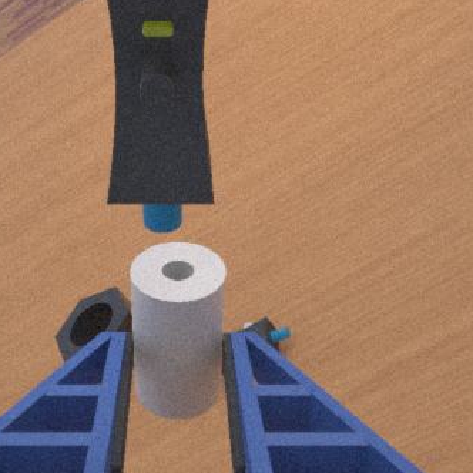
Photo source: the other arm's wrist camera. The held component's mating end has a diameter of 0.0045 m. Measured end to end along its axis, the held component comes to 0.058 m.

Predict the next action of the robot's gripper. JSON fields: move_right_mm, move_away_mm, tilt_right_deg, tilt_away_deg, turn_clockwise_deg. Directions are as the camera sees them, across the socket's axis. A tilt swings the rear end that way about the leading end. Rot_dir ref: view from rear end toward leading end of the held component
{"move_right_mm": 2.0, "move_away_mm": 14.7, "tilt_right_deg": 0, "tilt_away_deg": 0, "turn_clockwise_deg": 0}

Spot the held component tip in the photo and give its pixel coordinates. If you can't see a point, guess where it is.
(162,222)

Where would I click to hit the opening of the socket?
(178,270)

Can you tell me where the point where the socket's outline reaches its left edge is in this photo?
(161,270)

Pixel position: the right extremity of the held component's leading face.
(182,222)

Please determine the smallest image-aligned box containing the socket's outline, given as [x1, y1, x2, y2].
[162, 260, 194, 280]

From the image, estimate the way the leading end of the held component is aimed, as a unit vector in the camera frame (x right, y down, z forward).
[0.00, 0.85, 0.52]

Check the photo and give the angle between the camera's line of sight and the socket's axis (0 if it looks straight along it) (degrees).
52°

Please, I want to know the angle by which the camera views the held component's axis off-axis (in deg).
56°

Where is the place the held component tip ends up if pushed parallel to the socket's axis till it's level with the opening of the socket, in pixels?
(164,341)
